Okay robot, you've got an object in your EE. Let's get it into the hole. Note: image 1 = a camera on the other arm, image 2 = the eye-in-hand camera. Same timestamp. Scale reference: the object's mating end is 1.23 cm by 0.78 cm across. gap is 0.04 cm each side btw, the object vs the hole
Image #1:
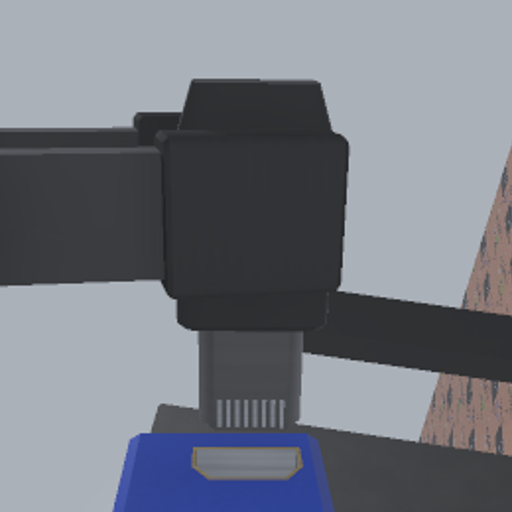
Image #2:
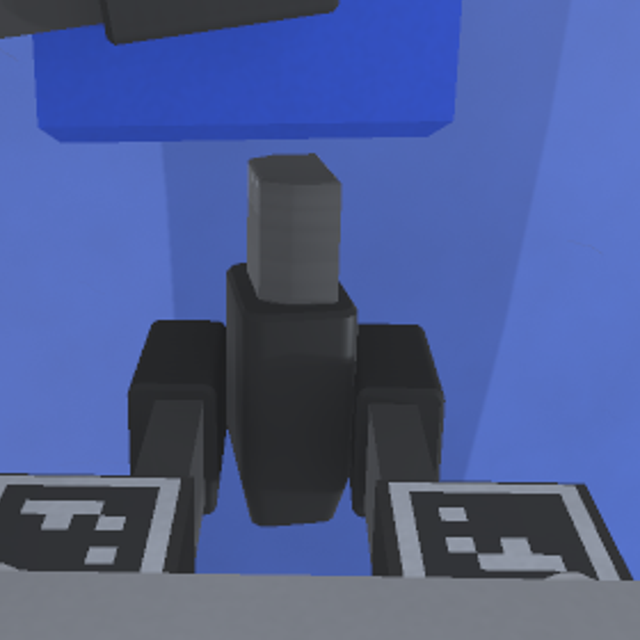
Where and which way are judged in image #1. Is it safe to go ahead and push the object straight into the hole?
Yes. It's lined up and straight, so guide it straight in.
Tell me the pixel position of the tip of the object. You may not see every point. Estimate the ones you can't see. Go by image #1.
(249,418)
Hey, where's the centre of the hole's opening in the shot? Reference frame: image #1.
(247,463)
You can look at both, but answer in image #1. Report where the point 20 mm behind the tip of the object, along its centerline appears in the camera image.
(251,254)
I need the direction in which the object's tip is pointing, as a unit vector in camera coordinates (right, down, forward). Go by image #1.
[-0.01, 0.89, 0.46]
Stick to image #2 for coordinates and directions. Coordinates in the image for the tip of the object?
(291,167)
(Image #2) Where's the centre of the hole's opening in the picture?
(294,108)
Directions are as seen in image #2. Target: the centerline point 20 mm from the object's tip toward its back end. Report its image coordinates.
(287,348)
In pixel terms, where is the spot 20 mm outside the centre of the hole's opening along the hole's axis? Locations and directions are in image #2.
(290,295)
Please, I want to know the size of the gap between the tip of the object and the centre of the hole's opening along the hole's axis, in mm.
6.1
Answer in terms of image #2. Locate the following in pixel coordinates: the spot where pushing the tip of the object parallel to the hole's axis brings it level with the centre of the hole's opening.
(292,107)
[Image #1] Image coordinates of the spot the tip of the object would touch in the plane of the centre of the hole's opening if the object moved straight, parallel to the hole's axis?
(248,463)
